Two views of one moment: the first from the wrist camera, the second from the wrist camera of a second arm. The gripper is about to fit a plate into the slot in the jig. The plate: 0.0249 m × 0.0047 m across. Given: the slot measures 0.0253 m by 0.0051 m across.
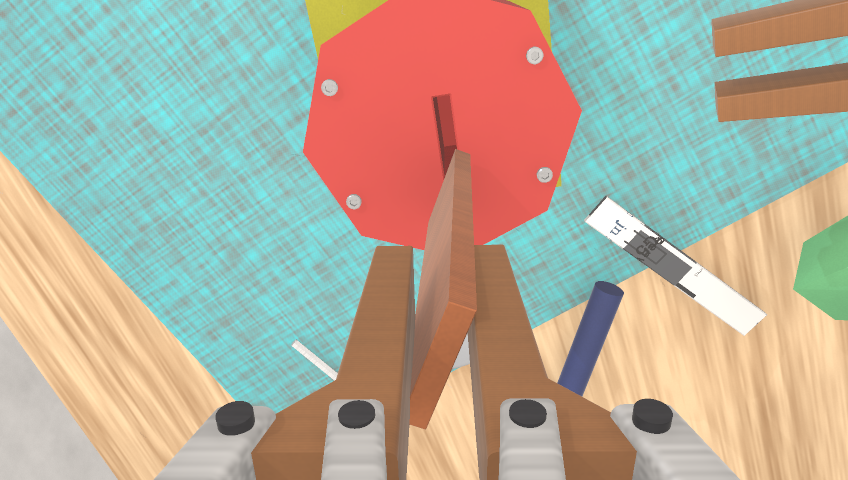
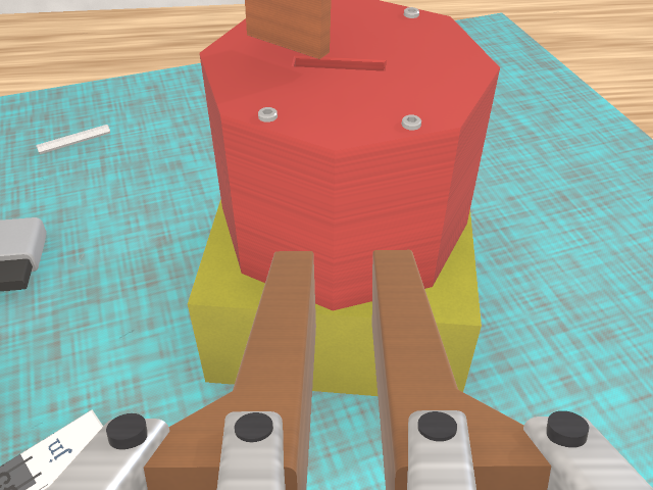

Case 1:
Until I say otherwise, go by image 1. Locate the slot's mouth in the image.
(447, 138)
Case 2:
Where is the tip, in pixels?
(448, 188)
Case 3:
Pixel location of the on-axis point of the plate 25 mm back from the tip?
(446, 217)
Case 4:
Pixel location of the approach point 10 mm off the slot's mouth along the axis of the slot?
(447, 146)
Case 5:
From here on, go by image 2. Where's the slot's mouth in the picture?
(339, 63)
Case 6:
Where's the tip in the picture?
(287, 44)
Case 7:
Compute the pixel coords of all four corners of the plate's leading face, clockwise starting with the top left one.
(246, 35), (257, 29), (329, 53), (320, 59)
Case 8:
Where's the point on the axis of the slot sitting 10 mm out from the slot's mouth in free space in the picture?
(339, 29)
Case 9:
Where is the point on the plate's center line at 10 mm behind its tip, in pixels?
(286, 9)
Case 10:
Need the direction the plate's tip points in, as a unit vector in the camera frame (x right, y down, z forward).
[-0.02, 0.73, 0.69]
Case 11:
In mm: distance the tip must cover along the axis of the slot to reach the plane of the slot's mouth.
4.2 mm
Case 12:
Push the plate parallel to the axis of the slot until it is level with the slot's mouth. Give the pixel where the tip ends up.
(288, 57)
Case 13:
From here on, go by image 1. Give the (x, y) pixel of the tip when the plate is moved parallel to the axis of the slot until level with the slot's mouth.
(448, 184)
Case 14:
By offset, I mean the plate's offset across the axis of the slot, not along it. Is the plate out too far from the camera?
Yes
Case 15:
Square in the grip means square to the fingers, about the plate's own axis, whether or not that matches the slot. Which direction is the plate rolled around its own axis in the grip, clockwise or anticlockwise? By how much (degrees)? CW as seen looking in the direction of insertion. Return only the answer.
20° clockwise
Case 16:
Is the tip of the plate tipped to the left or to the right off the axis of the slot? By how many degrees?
2° right
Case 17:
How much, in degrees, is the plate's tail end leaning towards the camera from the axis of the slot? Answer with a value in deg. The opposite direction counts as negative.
+1
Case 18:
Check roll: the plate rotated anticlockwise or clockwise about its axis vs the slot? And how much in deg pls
28° clockwise
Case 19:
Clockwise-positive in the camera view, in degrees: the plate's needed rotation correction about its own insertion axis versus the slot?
-28°
